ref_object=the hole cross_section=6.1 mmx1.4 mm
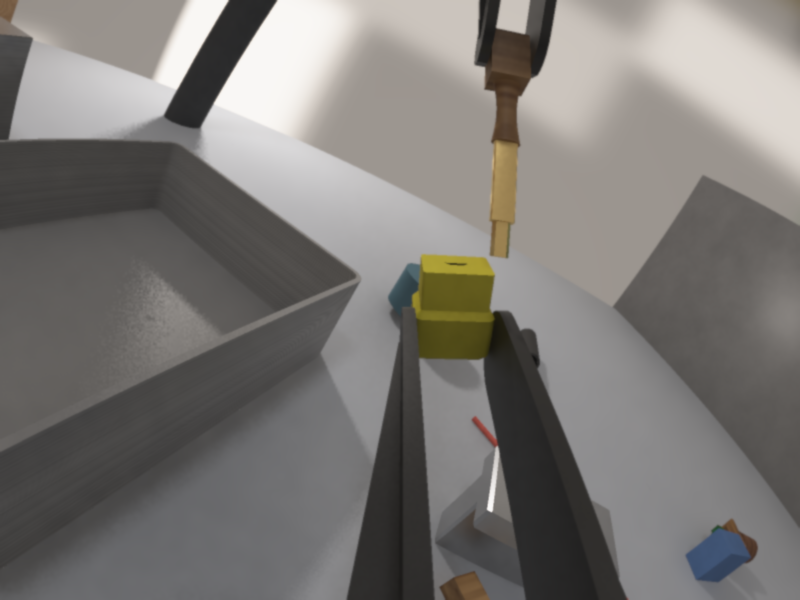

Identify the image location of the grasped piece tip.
x=499, y=257
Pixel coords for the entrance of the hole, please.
x=456, y=264
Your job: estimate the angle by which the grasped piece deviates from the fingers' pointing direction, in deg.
28 degrees
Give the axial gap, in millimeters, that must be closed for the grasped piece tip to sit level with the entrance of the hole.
3 mm
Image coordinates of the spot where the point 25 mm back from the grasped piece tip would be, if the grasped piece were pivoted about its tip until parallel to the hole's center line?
x=512, y=153
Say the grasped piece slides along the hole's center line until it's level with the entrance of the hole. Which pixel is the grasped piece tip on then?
x=497, y=270
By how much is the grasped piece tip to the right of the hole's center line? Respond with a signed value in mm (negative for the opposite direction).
10
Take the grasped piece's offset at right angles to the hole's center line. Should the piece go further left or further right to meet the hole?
left
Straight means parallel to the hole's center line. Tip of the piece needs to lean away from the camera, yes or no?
Yes
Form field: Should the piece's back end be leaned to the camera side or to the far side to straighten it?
The back end should be leaned 32° to the camera side.
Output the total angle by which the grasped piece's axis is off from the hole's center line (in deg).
32 degrees
